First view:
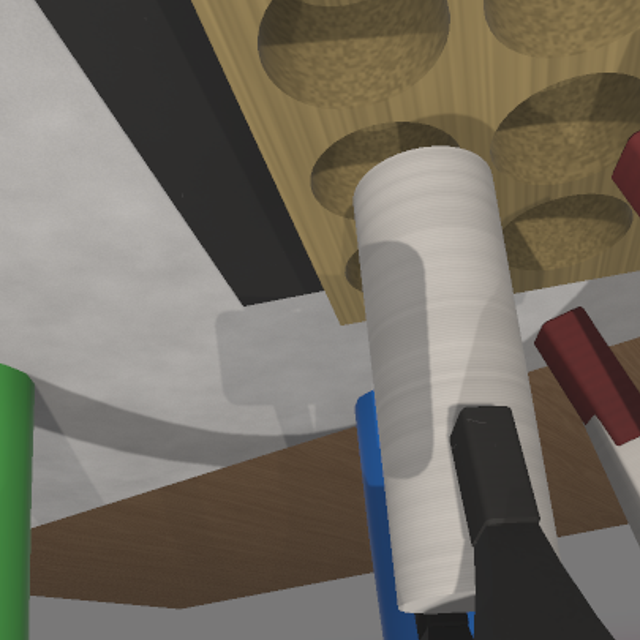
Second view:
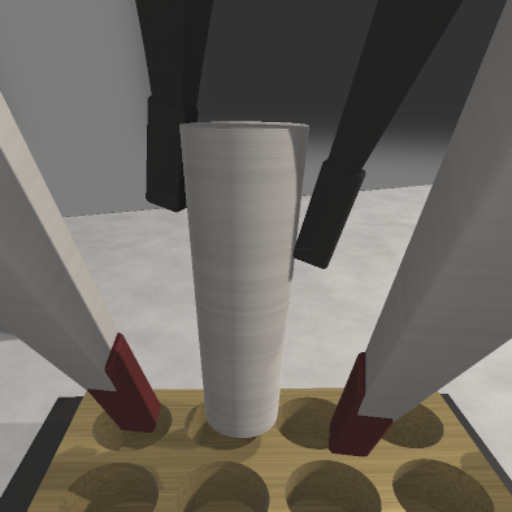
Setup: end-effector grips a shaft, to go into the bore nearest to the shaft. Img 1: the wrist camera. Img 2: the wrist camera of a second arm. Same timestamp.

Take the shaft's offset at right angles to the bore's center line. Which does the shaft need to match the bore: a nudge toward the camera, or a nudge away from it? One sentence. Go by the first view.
It needs a nudge away from the camera.
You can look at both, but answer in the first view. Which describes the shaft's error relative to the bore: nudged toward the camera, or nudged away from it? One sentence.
It's nudged toward the camera.
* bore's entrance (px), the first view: [386, 175]
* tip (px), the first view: [422, 193]
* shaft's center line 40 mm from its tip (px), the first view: [449, 385]
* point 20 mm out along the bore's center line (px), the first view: [397, 260]
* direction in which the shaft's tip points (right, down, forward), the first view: [-0.07, -0.94, 0.32]
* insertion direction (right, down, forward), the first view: [-0.07, -0.94, 0.32]
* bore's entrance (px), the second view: [223, 422]
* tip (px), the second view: [241, 412]
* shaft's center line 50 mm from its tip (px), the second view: [243, 268]
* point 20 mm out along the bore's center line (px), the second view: [221, 381]
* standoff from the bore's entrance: 10.9 mm
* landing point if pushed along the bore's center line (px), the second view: [241, 433]
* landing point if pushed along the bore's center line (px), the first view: [415, 146]
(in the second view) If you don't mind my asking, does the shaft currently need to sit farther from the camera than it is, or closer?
farther
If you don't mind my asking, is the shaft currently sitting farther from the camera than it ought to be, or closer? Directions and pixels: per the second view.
closer
